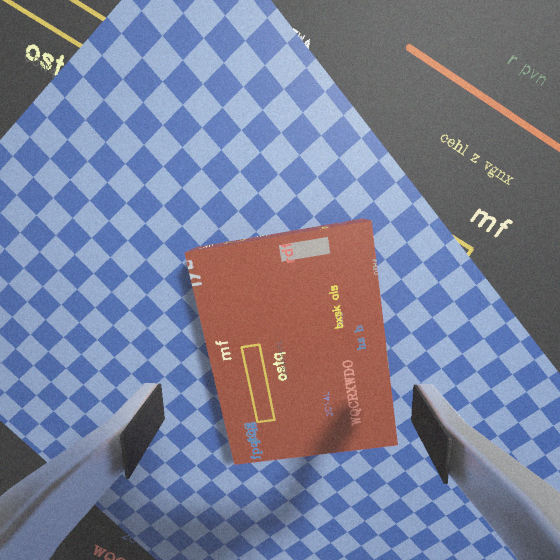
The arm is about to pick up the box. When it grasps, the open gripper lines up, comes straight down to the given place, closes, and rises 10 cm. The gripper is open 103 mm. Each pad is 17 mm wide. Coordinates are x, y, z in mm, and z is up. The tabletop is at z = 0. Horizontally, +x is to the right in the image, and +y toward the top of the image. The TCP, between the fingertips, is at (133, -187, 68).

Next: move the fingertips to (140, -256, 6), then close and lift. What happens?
It slips out as the fingers close.

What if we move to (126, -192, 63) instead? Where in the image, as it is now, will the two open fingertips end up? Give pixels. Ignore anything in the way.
(153, 405) and (390, 406)

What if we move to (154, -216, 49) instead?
(225, 433) and (439, 435)

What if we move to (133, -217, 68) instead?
(168, 462) and (406, 465)
